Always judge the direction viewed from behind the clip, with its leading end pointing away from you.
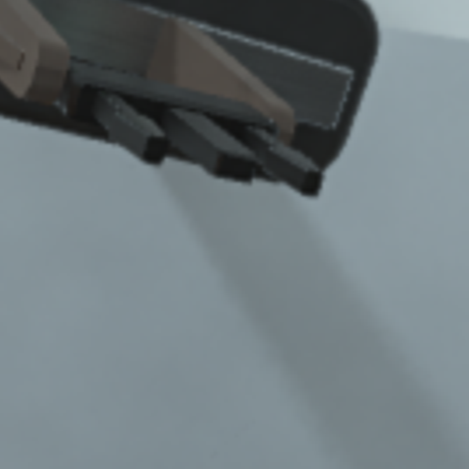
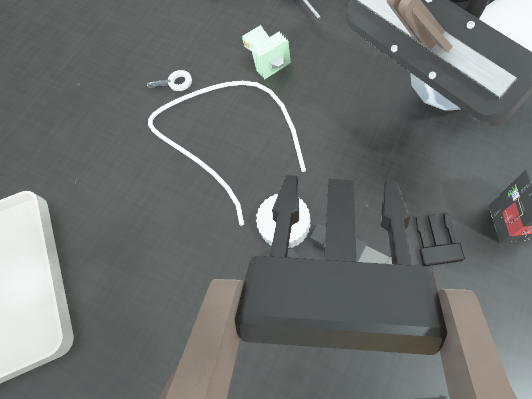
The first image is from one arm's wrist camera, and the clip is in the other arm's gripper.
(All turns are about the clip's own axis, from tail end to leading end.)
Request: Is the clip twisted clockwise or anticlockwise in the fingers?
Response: Clockwise
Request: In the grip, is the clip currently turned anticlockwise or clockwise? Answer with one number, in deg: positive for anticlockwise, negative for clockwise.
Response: -2
